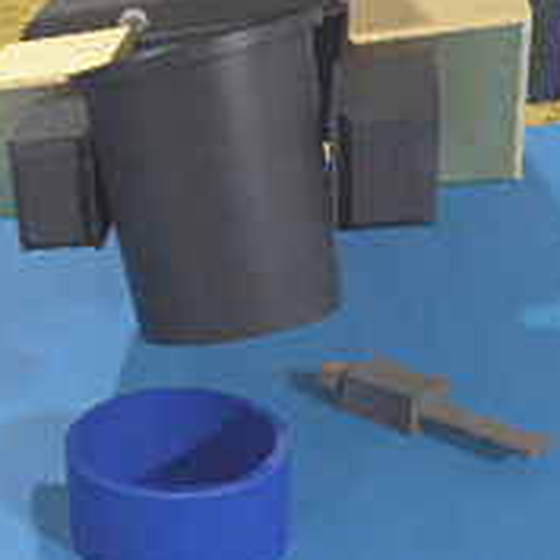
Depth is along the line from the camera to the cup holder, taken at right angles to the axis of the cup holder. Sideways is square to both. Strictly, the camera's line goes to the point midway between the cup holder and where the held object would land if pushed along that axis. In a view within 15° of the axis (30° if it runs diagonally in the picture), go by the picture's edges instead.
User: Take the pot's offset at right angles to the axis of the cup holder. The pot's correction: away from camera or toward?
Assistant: Away from the camera.
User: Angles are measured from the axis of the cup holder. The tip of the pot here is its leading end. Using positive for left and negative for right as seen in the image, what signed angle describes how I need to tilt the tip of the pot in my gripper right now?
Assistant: 9°
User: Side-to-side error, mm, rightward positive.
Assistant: 9.0 mm
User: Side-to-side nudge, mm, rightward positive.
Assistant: -9.0 mm
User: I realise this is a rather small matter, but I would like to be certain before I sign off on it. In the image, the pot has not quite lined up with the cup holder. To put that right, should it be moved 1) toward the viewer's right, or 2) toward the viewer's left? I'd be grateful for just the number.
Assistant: 2
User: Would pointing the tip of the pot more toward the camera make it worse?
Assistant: Yes
